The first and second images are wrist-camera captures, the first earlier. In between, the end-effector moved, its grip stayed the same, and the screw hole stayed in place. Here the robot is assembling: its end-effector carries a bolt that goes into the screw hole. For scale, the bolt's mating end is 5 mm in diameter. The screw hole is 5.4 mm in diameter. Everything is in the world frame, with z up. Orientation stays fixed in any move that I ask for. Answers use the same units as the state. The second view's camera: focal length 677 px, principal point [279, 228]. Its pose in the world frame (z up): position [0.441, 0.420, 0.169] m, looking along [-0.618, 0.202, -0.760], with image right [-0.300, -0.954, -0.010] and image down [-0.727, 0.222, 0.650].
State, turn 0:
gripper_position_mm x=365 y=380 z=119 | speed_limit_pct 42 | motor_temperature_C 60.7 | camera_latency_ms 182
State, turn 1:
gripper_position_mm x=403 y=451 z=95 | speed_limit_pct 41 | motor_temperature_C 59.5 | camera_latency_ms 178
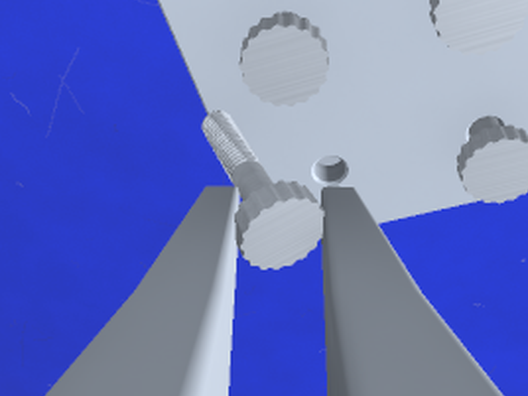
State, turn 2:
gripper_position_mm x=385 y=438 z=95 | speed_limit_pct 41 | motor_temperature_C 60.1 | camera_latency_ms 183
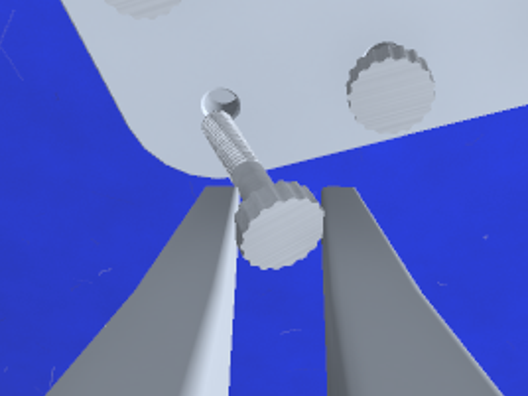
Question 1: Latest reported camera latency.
183 ms
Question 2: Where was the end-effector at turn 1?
x=403 y=451 z=95
